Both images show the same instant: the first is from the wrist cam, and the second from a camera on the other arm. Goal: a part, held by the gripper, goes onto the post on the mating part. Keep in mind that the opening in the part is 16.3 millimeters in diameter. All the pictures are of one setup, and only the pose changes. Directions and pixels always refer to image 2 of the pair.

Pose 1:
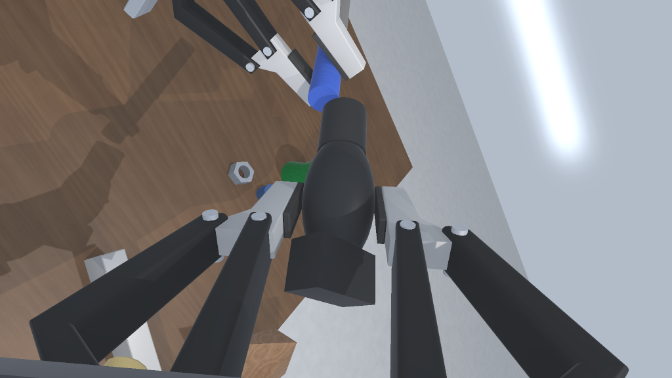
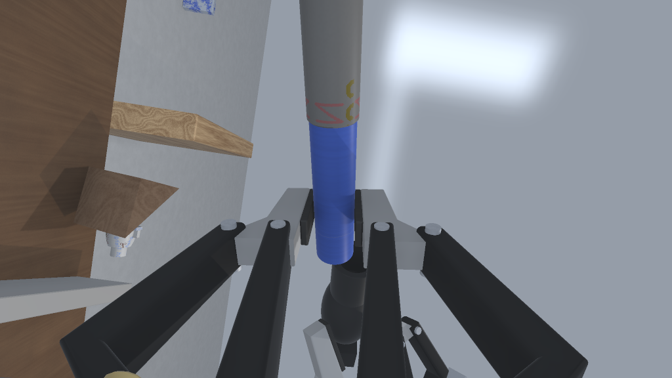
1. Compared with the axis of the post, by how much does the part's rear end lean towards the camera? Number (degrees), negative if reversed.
-6

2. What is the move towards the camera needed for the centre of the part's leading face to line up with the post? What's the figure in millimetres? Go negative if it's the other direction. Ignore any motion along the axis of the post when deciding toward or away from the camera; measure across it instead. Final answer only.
6.7
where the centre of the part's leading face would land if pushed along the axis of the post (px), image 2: (356, 240)
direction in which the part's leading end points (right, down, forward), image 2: [0.06, -0.77, -0.64]

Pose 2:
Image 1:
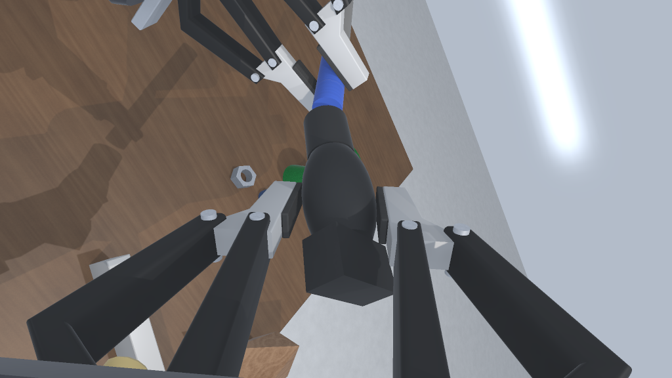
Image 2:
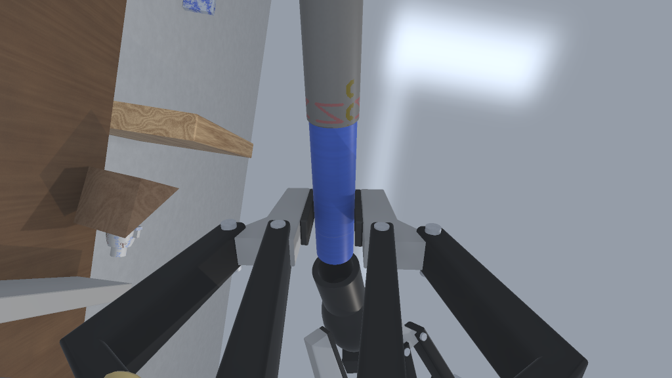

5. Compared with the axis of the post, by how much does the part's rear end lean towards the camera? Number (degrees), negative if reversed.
-7

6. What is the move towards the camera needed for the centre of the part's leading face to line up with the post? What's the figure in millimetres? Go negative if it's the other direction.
-0.1
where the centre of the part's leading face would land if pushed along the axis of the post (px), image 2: (335, 251)
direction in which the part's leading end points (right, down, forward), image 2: [-0.17, -0.74, -0.65]

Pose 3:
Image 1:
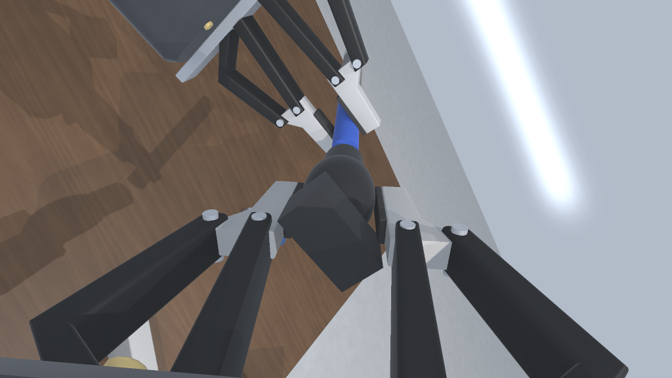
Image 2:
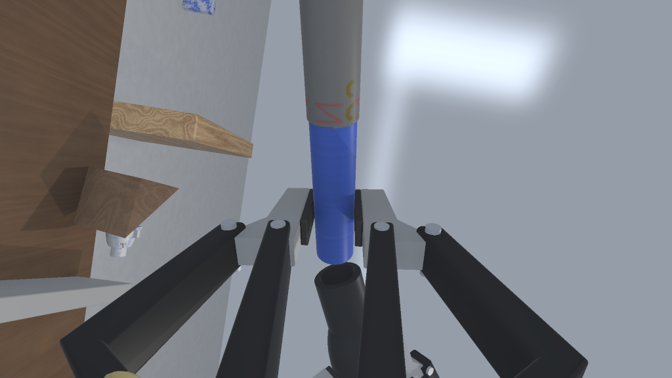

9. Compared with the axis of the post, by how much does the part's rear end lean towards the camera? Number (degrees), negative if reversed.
19

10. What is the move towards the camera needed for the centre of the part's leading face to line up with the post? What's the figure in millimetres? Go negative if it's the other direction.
-1.3
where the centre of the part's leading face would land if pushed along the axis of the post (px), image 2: (337, 253)
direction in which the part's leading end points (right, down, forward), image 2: [-0.25, -0.94, -0.25]

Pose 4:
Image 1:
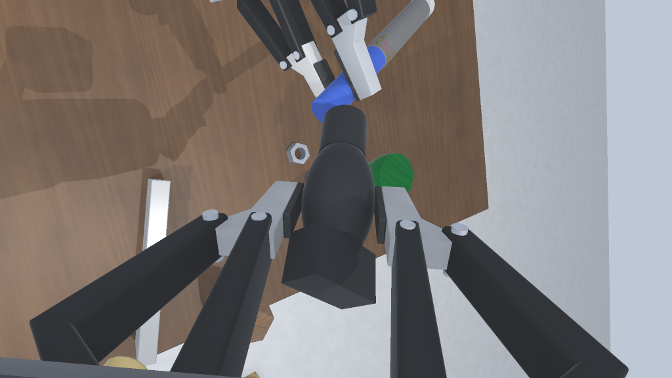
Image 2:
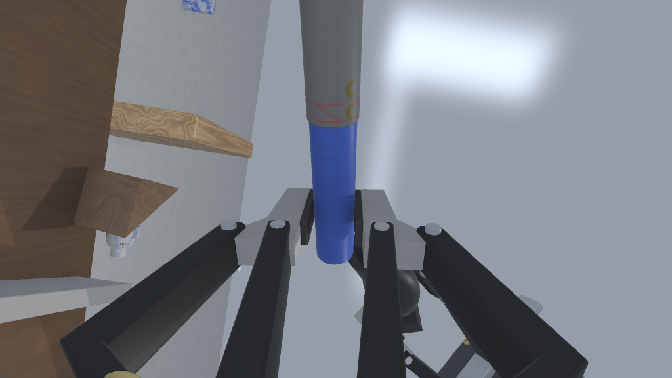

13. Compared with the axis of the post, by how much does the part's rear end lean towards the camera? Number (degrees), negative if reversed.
-18

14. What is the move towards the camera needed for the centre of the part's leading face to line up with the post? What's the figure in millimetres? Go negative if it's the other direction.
7.5
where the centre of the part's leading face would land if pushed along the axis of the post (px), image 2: (368, 240)
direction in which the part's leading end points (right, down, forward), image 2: [-0.37, -0.59, -0.72]
